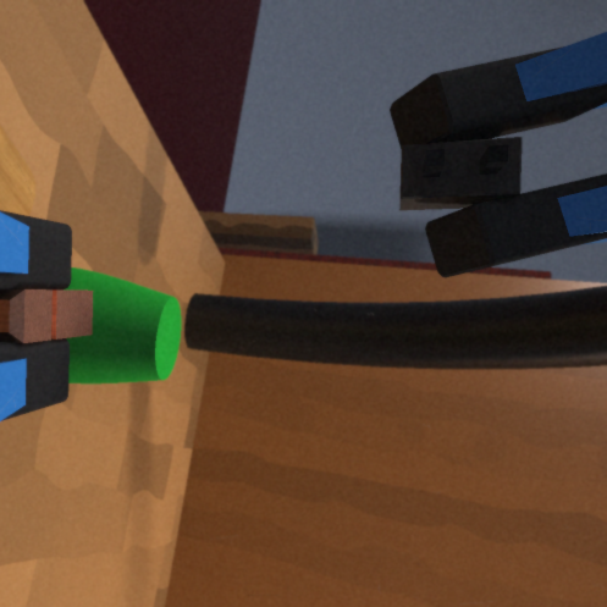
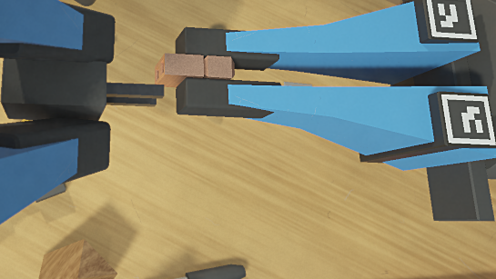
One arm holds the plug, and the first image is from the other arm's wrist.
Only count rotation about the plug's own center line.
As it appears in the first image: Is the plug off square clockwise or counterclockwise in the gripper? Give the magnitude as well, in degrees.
Clockwise, 16°
